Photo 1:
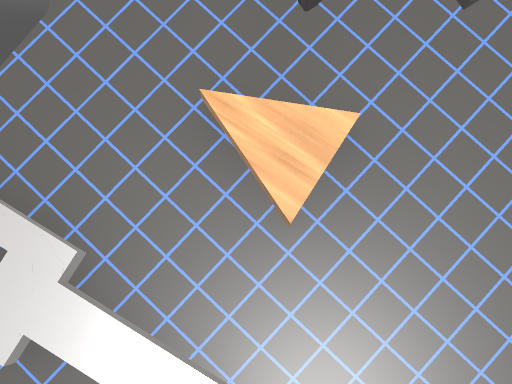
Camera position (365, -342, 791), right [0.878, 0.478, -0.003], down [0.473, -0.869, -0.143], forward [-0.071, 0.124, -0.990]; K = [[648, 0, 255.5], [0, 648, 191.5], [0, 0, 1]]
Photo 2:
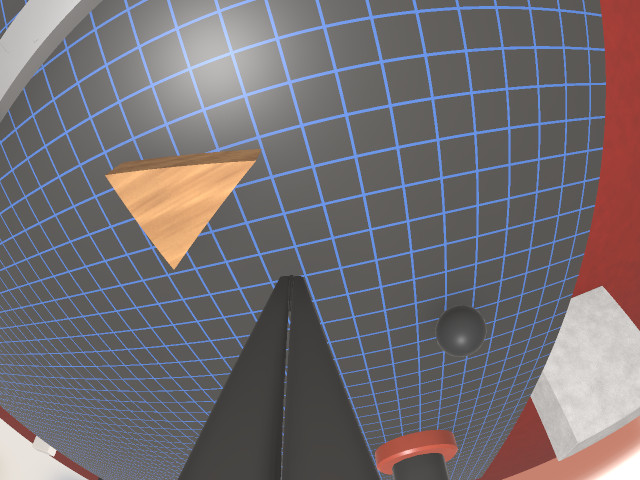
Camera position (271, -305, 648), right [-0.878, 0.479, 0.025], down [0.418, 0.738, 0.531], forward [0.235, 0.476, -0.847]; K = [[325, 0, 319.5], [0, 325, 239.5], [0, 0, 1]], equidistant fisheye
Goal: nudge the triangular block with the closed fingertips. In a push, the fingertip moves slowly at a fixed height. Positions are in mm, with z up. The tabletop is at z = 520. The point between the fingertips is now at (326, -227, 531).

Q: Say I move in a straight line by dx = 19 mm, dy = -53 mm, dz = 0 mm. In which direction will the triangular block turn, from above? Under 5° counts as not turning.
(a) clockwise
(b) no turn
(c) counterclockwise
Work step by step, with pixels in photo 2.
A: The push goes from (291, 280) to (188, 209).
In photo 2, it goes mostly left.
The center of mass is at (178, 197). Projected to the push's height, it's at (175, 200).
The push's line passes through the center of mass.
Pushing left, through the center of mass, slides it with almost no turn.
Answer: b
